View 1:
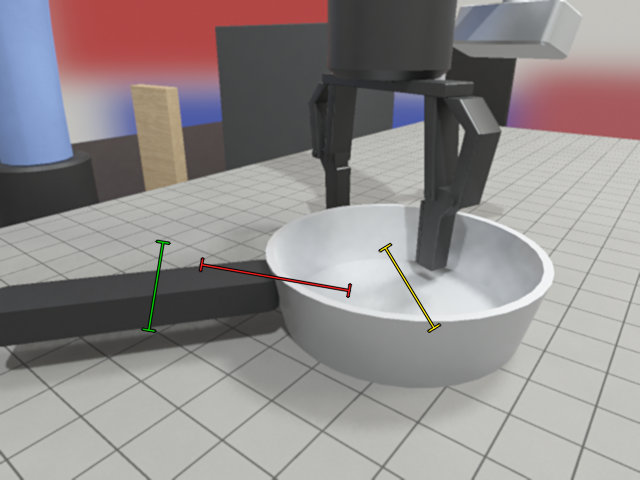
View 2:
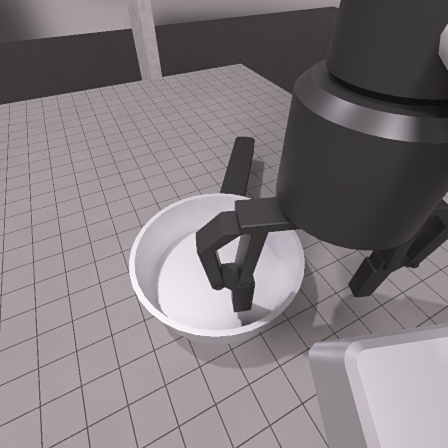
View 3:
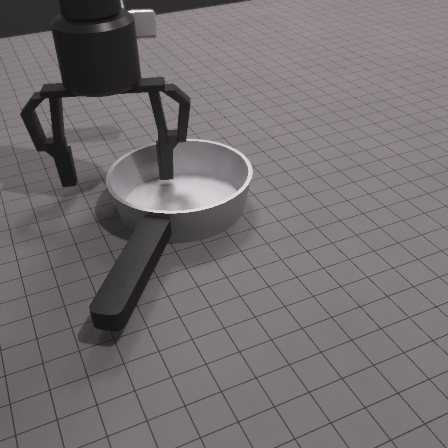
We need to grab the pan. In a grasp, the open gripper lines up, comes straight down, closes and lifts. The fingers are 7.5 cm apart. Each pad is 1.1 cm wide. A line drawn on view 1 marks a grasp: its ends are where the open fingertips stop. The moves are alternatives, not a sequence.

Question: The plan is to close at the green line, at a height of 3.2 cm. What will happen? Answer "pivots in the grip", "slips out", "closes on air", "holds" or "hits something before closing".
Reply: closes on air

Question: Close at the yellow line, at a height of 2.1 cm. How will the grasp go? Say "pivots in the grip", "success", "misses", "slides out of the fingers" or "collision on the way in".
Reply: collision on the way in
